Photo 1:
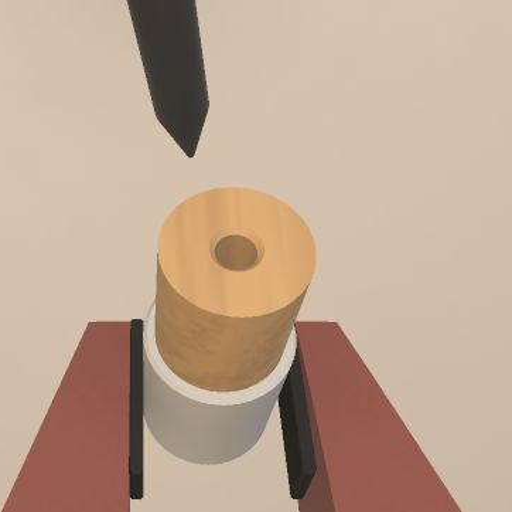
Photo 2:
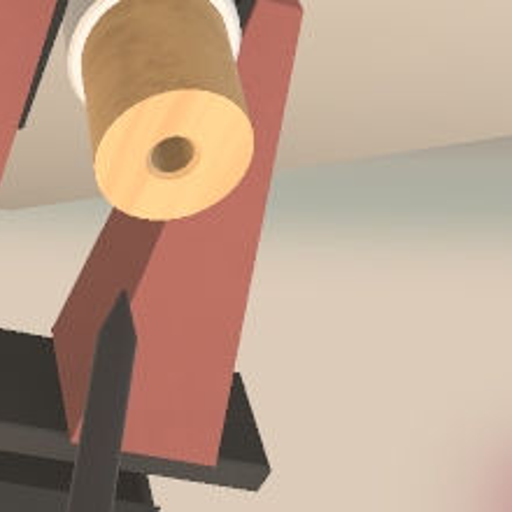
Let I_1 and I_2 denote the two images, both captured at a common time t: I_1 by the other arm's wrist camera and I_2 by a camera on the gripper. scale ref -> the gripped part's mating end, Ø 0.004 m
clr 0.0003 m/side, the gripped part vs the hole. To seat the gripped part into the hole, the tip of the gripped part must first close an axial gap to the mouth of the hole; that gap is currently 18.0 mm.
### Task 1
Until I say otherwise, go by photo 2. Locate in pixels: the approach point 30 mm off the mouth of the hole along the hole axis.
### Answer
(213,367)
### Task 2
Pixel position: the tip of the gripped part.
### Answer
(124,292)
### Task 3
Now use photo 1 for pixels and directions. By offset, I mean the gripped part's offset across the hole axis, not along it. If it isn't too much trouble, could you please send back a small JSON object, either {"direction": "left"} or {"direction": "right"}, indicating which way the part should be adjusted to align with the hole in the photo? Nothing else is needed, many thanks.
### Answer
{"direction": "right"}
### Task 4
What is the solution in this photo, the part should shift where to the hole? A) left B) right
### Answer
B
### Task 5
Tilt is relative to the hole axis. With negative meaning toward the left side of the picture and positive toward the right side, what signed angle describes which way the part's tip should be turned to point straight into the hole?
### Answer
-9°
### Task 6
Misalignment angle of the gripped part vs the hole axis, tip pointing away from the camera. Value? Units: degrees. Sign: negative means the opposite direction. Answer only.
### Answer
10
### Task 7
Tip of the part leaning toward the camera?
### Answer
No
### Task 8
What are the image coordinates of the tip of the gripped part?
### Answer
(190,154)
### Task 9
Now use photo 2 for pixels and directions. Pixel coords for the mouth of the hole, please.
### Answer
(173,158)
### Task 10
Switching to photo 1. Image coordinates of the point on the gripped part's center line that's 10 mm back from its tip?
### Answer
(174,69)
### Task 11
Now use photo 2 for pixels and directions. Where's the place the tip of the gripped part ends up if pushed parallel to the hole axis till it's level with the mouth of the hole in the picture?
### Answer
(107,174)
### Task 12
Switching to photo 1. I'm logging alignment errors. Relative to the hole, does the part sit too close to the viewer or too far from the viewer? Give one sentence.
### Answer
It sits too close to the viewer.
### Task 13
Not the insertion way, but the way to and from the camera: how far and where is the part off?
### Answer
4.6 mm too close to the camera
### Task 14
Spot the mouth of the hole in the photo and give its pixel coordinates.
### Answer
(236,248)
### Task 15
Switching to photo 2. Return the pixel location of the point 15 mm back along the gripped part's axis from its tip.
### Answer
(105,413)
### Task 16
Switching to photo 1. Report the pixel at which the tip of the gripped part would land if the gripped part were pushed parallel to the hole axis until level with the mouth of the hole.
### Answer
(180,277)
